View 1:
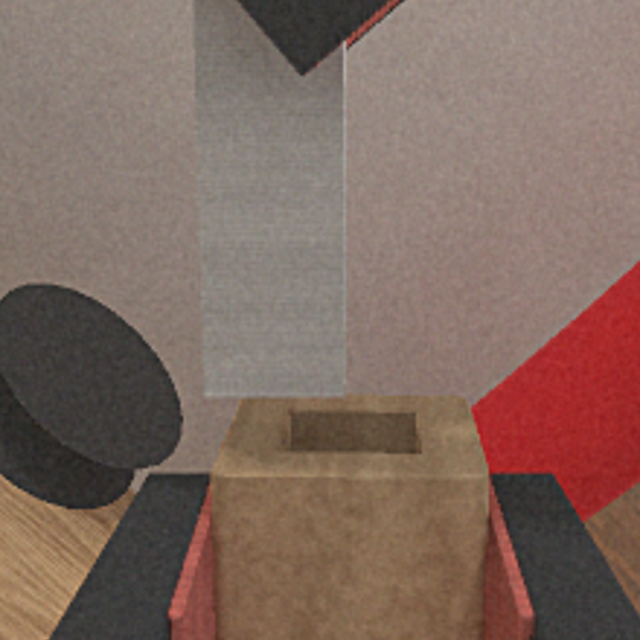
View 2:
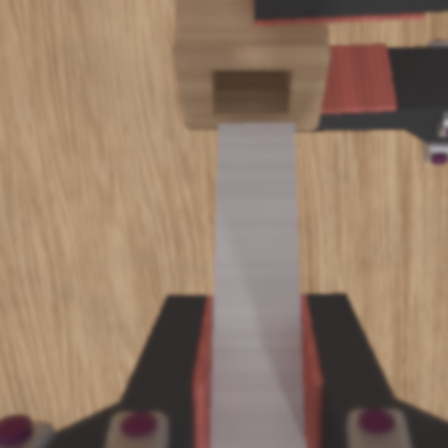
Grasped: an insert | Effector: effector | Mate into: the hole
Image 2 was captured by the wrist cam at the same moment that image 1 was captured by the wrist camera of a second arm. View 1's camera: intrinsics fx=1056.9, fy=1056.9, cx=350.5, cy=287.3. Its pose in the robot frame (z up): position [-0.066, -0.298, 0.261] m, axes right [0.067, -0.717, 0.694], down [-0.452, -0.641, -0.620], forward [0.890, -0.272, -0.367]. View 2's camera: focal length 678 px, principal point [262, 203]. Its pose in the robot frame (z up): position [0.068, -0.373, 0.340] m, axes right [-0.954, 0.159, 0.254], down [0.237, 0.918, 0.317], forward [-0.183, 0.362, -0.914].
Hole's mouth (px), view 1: [352, 429]
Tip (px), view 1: [279, 377]
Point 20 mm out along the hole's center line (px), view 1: [352, 264]
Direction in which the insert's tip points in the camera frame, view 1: [0.00, 0.98, 0.18]
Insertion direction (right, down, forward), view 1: [0.00, 0.98, 0.18]
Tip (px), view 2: [256, 142]
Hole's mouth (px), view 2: [251, 94]
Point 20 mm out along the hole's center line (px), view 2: [252, 180]
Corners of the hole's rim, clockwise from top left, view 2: [211, 71], [292, 71], [287, 115], [214, 115]
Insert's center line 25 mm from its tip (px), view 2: [256, 251]
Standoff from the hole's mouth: 6.6 mm
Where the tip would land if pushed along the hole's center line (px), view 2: [256, 116]
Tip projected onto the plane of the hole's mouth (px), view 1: [280, 431]
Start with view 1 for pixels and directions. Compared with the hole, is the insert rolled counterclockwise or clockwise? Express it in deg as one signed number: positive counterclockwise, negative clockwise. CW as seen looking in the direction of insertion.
+1
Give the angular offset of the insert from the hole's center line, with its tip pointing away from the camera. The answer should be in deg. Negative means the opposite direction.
0
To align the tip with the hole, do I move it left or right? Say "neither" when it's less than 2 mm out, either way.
Right
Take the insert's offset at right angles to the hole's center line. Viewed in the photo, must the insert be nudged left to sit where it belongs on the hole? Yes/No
No
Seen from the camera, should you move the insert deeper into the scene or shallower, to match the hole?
Deeper
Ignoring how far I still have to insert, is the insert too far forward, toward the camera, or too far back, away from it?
It's too far forward.
